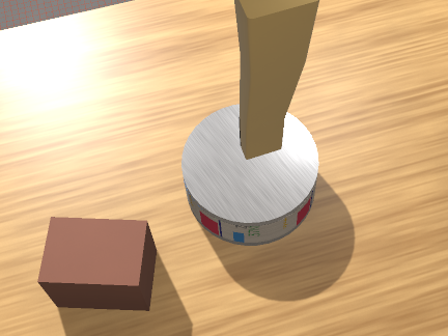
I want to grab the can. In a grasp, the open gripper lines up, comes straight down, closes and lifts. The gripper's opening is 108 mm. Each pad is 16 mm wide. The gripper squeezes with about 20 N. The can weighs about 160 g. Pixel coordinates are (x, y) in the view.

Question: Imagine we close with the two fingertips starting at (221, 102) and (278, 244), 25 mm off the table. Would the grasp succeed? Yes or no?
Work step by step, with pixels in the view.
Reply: Way in: clear.
The fingers overlap it by 10 mm from their tips.
Width at the pads: 84 mm
Once gripped, the pads press on it head-on.
Weight: about 160 g
Center of mass: (250, 173), 1 mm horizontally from the middle of where it's gripped
The pads can hold that.
Answer: Yes
